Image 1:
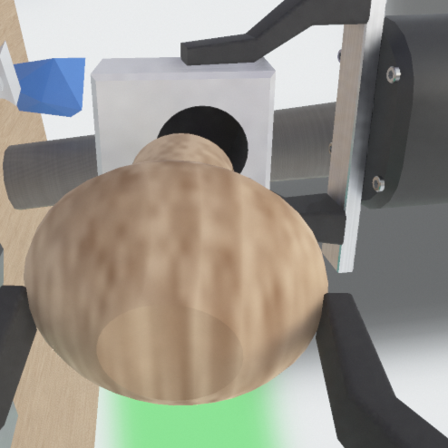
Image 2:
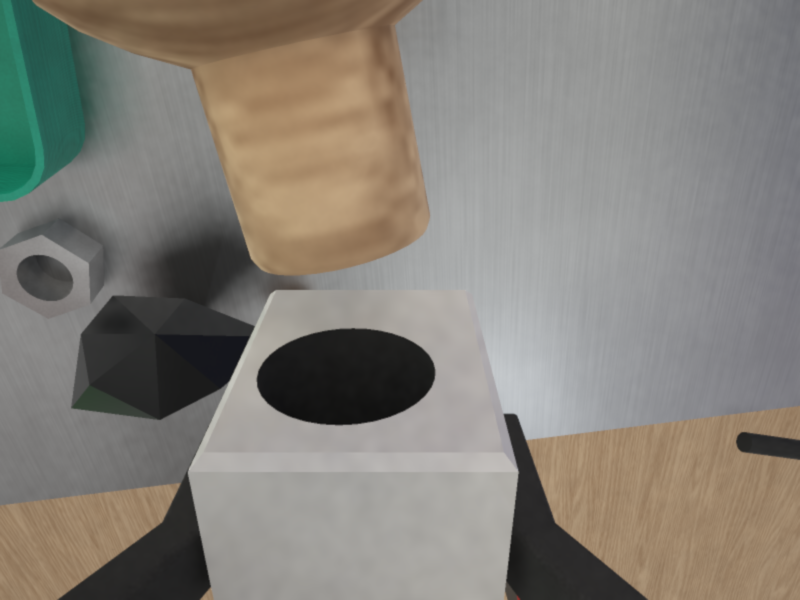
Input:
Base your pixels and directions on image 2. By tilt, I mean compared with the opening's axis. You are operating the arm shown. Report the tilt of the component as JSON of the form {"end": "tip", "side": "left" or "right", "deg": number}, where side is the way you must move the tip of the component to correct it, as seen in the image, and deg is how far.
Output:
{"end": "tip", "side": "left", "deg": 11}

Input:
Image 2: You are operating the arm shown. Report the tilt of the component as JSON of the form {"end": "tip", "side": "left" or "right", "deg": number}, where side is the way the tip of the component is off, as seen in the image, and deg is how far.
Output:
{"end": "tip", "side": "right", "deg": 11}

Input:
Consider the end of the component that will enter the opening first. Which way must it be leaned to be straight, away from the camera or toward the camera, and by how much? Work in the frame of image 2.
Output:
Away from the camera, 4°

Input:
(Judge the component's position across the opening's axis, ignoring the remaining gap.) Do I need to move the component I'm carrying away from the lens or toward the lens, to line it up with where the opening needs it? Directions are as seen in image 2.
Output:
I need to move it toward the lens.
